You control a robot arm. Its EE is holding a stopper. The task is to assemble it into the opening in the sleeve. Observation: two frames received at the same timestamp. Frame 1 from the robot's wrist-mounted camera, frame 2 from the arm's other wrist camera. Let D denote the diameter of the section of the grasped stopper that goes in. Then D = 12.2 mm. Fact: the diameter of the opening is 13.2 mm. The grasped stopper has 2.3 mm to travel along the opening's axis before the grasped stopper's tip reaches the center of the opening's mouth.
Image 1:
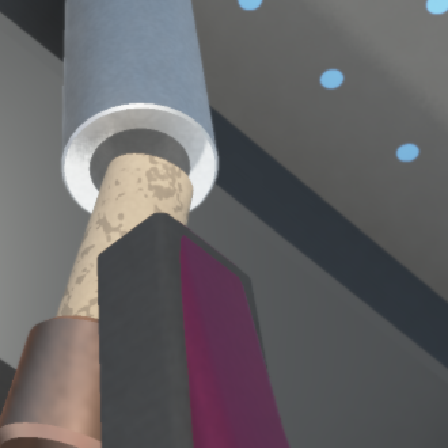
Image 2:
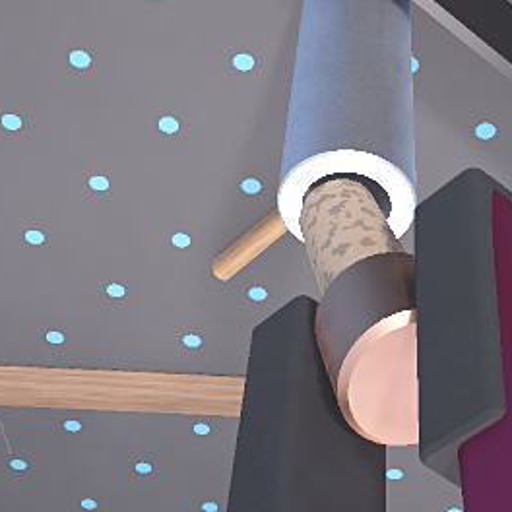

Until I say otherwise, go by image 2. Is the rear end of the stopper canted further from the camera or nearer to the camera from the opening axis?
Nearer
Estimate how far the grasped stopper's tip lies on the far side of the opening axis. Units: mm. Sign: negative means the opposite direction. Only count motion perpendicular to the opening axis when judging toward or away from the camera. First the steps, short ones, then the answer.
Image 2: tip at [337, 215], opening at [346, 205]
Image 1: tip at [149, 182], opening at [139, 169]
Let g be the gap along the axis, d the offset away from image 2's camera, and s the offset to the right in image 2
s ≈ -1.2 mm
In image 2 it looks 1.4 mm out along the axis: 0.69 g + 0.72 d = 1.4
In image 1 it looks 1.7 mm out along the axis: 0.63 g - 0.76 d - 0.11 s = 1.7
Solving: g = 2.2 mm, d = -0.2 mm
So: -0.2
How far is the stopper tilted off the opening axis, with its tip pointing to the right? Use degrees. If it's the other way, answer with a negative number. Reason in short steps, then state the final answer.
Tip at [337, 215]
30 mm back along its center line: [395, 340]
If it were straight, that would be at [327, 399]
The difference has a component of 64.4 px to the right
At about 8.5 px/mm, that's 64.4 / 8.5 = 7.6 mm
Its rear end leans asin(7.6 / 30) = 15° that way, so its tip points to the left
So: -15
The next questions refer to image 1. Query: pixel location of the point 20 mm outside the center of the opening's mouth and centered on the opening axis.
[147, 281]
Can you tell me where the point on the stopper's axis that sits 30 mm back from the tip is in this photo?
[87, 402]
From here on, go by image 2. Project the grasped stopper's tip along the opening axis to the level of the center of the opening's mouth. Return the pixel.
[338, 204]
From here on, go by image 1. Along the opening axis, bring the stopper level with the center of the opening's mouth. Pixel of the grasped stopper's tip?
[148, 170]
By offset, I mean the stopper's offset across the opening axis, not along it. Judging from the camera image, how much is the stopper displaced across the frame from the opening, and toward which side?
1.2 mm toward the right
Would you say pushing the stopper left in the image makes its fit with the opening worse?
No
